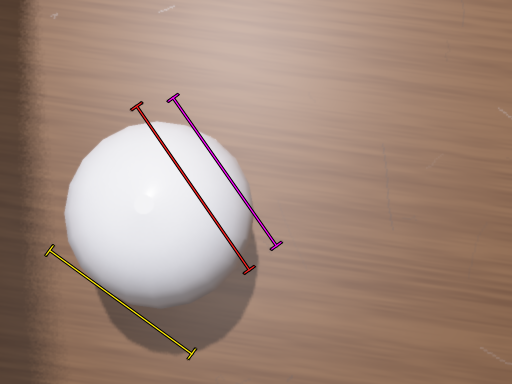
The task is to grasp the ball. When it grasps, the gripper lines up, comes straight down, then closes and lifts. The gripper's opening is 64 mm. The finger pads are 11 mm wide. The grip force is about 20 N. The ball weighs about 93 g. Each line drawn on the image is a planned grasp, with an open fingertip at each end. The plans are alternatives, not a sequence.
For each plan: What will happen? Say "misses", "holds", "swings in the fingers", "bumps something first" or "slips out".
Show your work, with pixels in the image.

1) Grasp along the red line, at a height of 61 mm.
Open fingertips: (136, 106) and (249, 269)
Way in: clear.
The fingers overlap it by 4 mm from their tips.
They meet a corner or a slope.
That's too steep for friction to hold.
Answer: slips out

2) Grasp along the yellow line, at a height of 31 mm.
Open fingertips: (49, 250) and (191, 353)
Way in: clear.
The fingers overlap it by 19 mm from their tips.
They meet a corner or a slope.
That's too steep for friction to hold.
Answer: slips out
